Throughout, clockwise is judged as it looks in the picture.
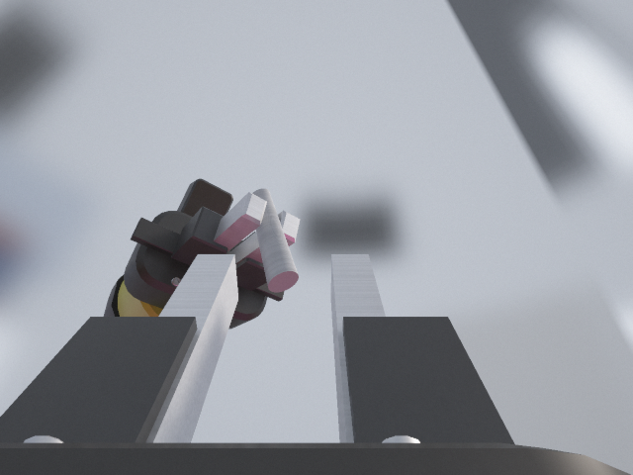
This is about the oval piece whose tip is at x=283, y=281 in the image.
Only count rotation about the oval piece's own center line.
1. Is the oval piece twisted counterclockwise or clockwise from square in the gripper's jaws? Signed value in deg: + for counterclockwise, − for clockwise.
-31.2
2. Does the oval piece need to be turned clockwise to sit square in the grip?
No
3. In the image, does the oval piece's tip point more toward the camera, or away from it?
Toward
